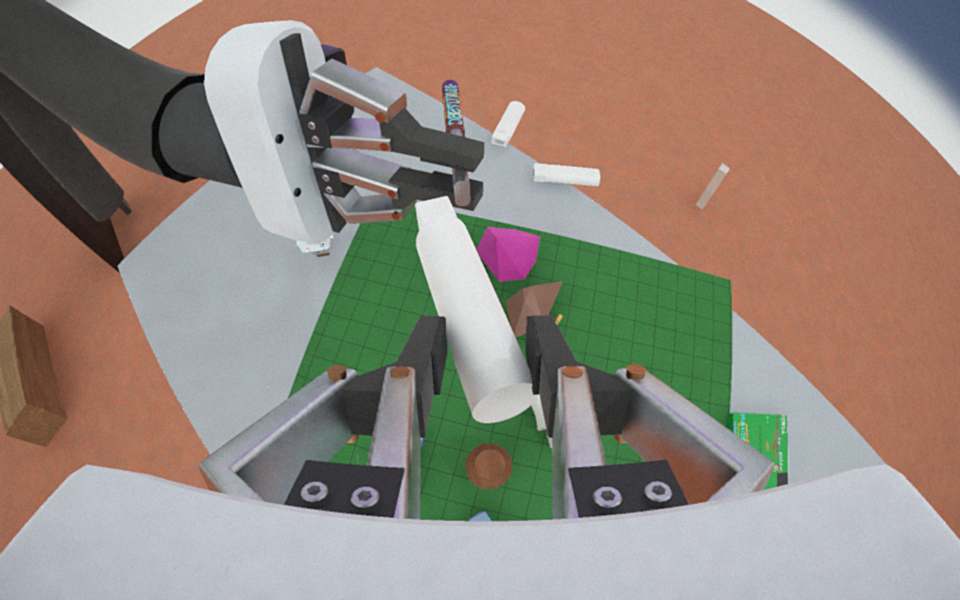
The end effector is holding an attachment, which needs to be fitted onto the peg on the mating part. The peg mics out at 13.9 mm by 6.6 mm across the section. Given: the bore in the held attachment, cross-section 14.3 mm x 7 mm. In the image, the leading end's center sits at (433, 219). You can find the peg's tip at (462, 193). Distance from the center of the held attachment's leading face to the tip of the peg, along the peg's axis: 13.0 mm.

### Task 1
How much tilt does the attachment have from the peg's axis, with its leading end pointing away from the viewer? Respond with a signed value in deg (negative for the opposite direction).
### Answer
2
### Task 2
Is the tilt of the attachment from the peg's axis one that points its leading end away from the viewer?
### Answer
yes
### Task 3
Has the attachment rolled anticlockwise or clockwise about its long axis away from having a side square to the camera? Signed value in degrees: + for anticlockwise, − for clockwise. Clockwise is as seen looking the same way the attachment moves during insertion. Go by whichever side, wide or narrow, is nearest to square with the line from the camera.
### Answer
-10
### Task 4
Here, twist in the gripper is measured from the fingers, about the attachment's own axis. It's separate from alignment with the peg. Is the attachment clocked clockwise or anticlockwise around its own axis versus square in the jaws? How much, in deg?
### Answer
0 deg
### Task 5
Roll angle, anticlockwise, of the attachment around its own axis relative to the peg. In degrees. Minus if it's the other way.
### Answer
0
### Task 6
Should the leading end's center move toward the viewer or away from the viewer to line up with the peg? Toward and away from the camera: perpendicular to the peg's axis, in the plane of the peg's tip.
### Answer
toward
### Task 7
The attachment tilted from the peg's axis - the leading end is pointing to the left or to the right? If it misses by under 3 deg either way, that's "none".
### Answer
left
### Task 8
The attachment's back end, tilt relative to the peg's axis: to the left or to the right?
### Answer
right
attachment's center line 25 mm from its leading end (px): (450, 261)
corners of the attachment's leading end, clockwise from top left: (414, 203), (447, 195), (451, 233), (421, 241)
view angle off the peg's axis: 39 deg
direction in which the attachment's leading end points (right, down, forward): [-0.31, -0.75, 0.59]
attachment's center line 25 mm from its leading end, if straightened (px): (436, 265)
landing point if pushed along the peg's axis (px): (433, 198)
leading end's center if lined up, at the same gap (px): (464, 213)
